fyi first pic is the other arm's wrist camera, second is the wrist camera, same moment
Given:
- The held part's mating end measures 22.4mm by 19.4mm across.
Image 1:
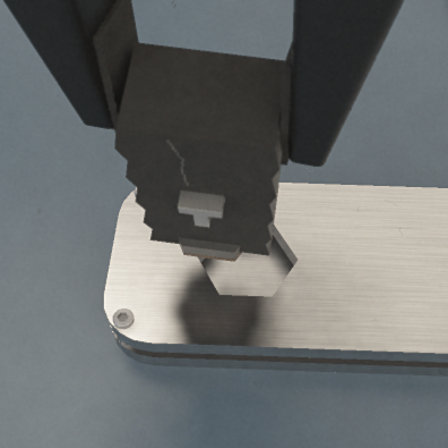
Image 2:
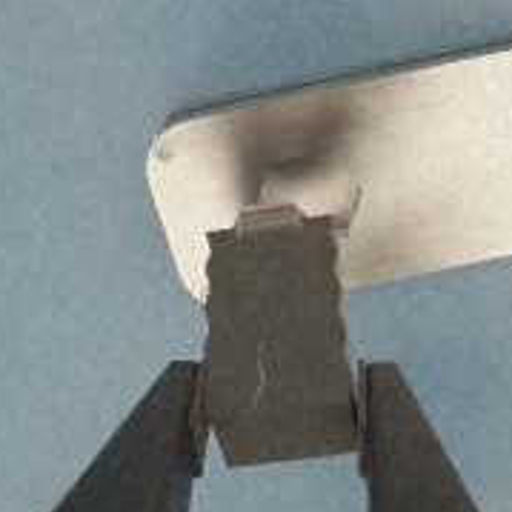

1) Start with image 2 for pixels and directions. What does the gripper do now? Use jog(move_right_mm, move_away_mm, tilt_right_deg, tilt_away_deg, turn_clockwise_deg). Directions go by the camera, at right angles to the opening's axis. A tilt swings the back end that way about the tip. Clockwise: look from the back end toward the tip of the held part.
jog(7.2, -1.0, -5, -15, -6)
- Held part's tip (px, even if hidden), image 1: (216, 224)
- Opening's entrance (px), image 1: (247, 257)
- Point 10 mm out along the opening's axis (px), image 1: (248, 233)
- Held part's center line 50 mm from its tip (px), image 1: (204, 106)
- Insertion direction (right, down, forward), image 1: [-0.02, 0.55, 0.83]
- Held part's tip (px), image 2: (273, 227)
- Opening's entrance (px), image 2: (308, 201)
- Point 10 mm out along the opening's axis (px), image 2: (308, 222)
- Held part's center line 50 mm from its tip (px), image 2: (284, 420)
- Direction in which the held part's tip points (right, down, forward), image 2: [-0.09, -0.66, 0.75]
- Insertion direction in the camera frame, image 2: [-0.03, -0.44, 0.90]
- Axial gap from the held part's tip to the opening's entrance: 11.3 mm
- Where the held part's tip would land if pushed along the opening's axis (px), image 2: (275, 203)
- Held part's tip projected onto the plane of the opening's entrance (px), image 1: (218, 253)
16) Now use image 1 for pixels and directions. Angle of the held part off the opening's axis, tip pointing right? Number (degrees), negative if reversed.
1
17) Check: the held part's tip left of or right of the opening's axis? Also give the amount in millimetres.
Left, 7.1 mm
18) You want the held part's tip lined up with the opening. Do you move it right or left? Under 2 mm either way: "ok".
Right
